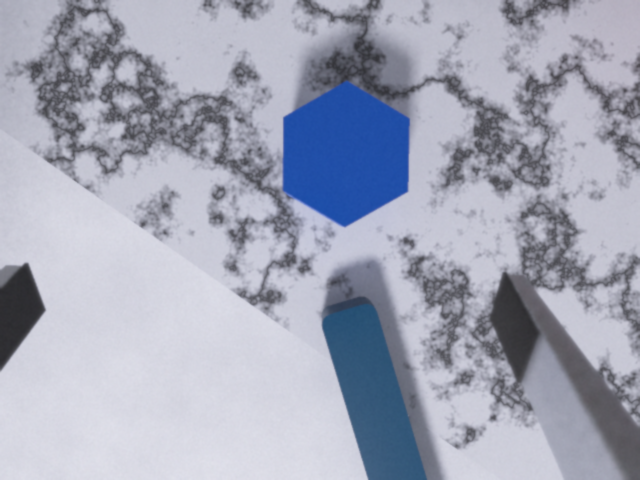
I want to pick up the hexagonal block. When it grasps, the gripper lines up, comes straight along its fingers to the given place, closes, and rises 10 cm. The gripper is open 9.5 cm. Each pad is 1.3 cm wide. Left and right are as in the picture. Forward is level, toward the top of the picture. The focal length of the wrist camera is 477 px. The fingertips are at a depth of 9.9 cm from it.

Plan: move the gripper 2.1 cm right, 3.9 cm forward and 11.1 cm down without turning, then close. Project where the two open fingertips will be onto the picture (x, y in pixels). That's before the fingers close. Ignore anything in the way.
(233, 161) and (450, 166)

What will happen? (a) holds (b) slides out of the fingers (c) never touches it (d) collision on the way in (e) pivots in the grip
a
